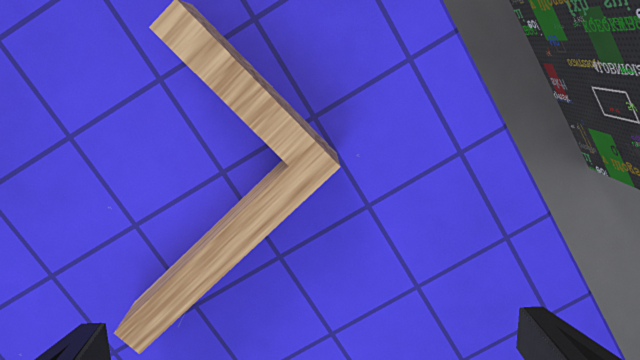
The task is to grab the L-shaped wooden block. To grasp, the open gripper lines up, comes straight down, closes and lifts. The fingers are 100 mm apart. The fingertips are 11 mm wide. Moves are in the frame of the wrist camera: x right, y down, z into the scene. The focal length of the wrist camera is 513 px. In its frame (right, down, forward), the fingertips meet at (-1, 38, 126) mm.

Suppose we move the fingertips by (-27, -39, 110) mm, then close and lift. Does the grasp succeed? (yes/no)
yes

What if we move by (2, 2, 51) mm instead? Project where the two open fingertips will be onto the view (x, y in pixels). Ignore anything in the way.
(175, 300) and (465, 290)

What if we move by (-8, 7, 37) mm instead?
(133, 328) and (448, 317)

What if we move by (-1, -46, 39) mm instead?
(154, 161) and (466, 151)

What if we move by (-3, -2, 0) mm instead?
(95, 336) and (504, 320)
